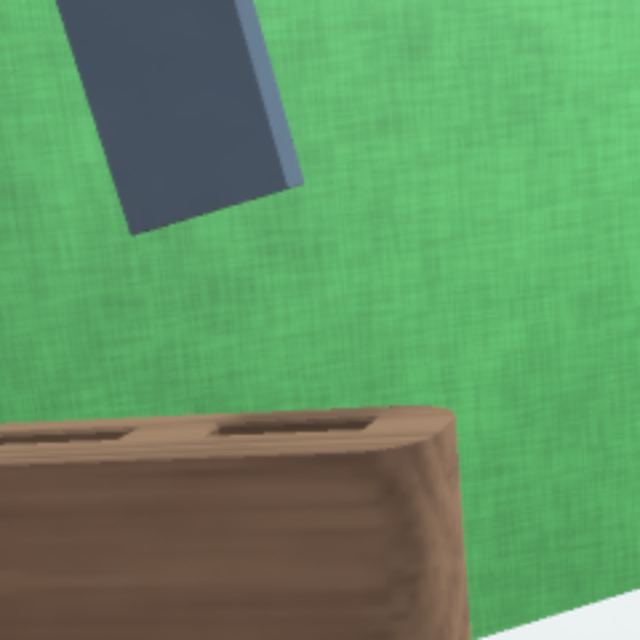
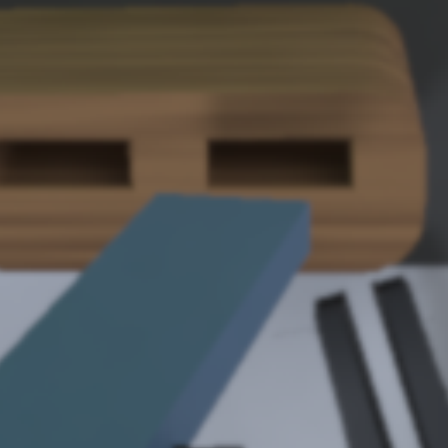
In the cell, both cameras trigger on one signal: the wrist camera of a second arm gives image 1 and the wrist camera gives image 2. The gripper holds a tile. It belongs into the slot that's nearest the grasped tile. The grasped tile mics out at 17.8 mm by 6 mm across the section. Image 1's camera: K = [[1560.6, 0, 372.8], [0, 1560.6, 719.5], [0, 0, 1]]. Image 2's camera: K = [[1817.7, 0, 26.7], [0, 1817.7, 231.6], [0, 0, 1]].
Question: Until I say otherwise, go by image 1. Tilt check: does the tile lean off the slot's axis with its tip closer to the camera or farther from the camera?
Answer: closer

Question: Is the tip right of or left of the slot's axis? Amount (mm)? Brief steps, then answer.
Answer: Tip at (217, 210), slot at (287, 426)
Gap along the axis ≈ 22.6 mm
Pushed straight in, it lands at (244, 429)
Its miss has a component of 43.0 px left
Scale that way ≈ 9.28 px/mm
Offset = 43.0 / 9.28 = 4.6 mm
=> left, 4.6 mm

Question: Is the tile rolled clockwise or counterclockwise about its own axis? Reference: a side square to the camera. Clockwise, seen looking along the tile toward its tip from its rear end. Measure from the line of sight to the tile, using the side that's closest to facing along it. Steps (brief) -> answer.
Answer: Across its tip, its midline runs from (141, 233) to (297, 186)
Square to the camera, that would run from (135, 235) to (300, 185)
So it's rolled about 20° clockwise
=> clockwise

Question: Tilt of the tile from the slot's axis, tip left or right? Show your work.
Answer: Tip at (217, 210)
10 mm back along its center line: (187, 110)
If it were straight, that would be at (205, 106)
The difference has a component of 18.0 px left
At about 9.95 px/mm, that's 18.0 / 9.95 = 1.8 mm
Its rear end leans asin(1.8 / 10) = 10° that way, so its tip points right
=> right

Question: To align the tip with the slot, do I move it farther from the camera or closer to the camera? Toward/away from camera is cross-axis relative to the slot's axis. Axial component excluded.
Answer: closer

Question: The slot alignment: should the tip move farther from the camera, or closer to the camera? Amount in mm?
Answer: closer, 1.1 mm
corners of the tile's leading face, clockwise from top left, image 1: (130, 236), (288, 189), (305, 184), (152, 230)
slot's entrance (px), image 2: (278, 164)
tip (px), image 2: (233, 221)
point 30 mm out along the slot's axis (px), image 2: (273, 236)
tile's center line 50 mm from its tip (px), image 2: (104, 387)
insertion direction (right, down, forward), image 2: [0.15, -0.30, 0.94]
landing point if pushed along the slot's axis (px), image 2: (240, 168)
